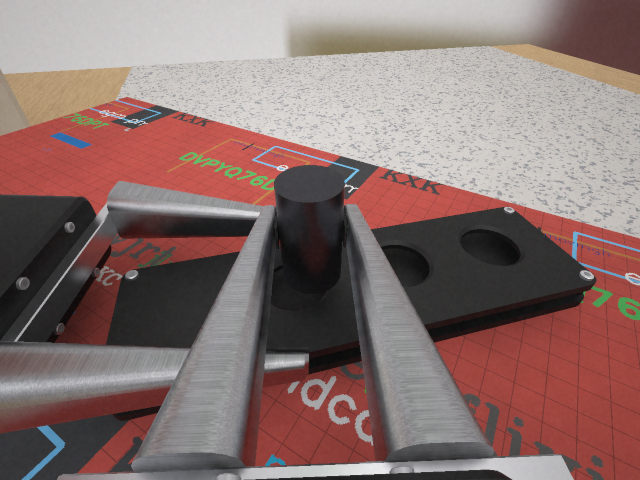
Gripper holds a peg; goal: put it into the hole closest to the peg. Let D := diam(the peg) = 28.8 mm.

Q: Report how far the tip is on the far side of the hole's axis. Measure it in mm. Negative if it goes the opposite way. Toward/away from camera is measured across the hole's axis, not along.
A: -2
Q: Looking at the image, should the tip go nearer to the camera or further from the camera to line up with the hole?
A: Further
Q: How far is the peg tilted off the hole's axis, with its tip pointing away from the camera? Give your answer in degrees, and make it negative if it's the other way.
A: 1
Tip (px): (312, 271)
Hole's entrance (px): (295, 281)
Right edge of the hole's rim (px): (327, 280)
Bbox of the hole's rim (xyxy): [263, 259, 327, 306]
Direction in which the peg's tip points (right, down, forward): [0.00, 0.76, 0.65]
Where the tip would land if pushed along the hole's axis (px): (312, 284)
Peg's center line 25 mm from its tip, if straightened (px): (311, 233)
